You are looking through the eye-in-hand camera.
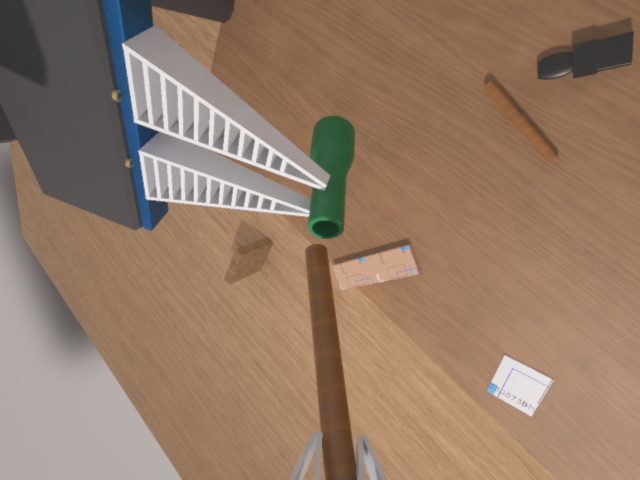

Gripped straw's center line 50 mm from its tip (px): (328, 359)
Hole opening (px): (325, 228)
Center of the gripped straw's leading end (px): (316, 250)
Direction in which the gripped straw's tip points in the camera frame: [-0.11, -0.81, 0.57]

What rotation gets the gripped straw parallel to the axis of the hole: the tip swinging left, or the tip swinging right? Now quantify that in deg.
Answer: Right, 10 degrees

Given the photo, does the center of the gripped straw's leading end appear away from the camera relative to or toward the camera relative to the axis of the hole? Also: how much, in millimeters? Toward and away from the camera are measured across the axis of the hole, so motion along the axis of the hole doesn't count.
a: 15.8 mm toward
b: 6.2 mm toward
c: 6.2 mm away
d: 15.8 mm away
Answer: d

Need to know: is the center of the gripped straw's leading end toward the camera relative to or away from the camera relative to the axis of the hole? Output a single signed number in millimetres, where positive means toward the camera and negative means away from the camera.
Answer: -15.8
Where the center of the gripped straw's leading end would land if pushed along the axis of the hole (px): (316, 248)
